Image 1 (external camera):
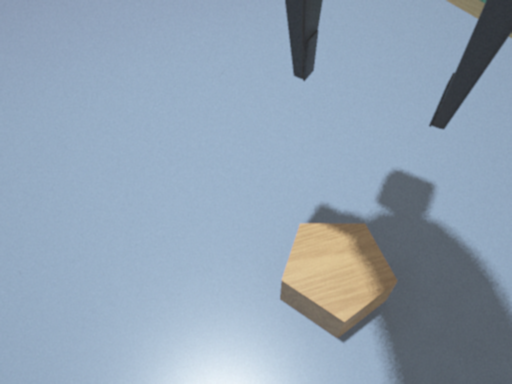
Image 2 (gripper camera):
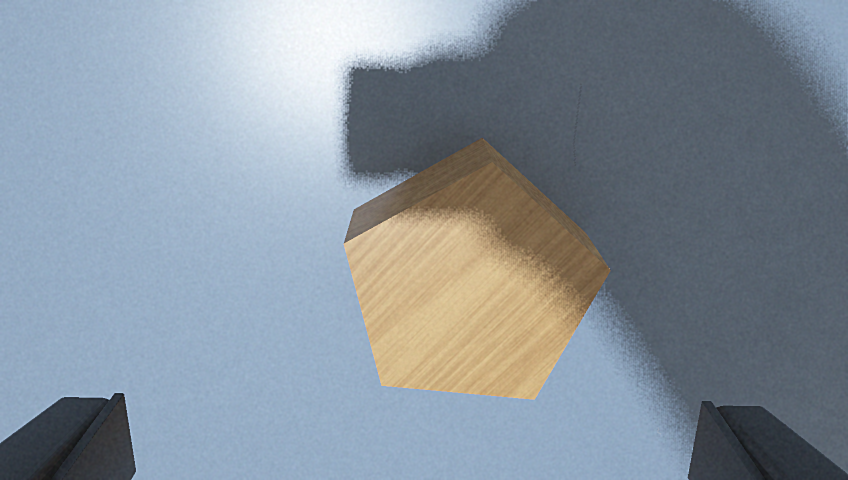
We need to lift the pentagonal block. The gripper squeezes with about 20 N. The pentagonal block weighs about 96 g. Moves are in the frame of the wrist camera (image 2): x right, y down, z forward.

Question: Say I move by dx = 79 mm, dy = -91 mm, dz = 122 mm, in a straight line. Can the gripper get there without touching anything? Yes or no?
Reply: Yes

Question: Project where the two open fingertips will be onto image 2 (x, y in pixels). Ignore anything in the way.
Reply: (555, 26) and (793, 31)
